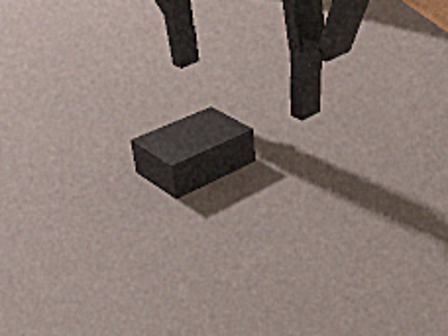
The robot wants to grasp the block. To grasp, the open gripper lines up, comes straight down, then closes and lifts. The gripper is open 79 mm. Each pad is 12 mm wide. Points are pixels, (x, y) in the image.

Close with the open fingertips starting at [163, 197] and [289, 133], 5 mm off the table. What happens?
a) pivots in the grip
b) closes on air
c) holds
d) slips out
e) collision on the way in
c
